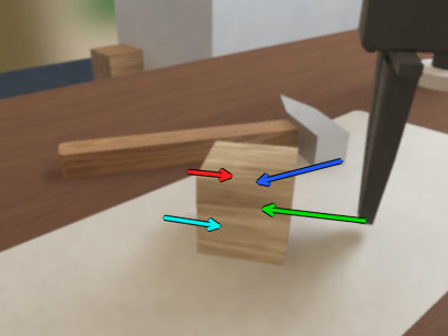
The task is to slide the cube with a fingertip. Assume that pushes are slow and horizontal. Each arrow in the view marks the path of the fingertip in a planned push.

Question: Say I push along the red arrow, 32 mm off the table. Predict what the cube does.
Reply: It slides, and turns clockwise by about 10° (seen from above).
